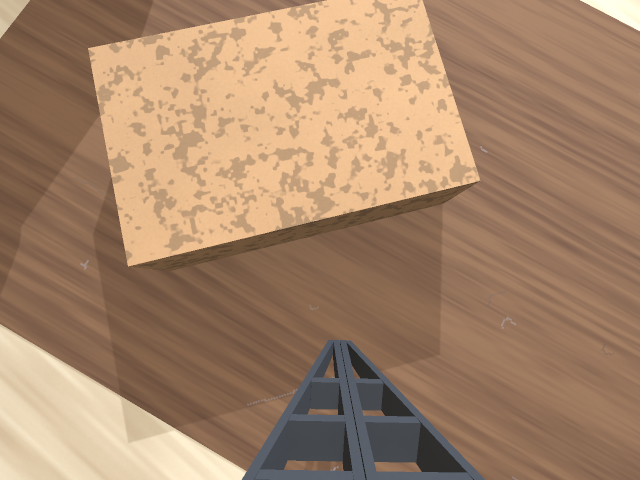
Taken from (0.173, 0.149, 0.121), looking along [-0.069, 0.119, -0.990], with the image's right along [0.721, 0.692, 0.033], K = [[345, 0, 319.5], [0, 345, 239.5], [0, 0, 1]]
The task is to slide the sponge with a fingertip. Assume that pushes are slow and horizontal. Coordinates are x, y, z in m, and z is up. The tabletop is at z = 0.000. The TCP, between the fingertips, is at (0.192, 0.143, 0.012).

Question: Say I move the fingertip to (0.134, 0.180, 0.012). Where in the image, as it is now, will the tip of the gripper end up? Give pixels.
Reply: (289, 137)

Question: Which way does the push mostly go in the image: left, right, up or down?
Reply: up

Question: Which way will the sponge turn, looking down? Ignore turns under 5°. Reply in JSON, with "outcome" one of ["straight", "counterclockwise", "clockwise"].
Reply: {"outcome": "straight"}
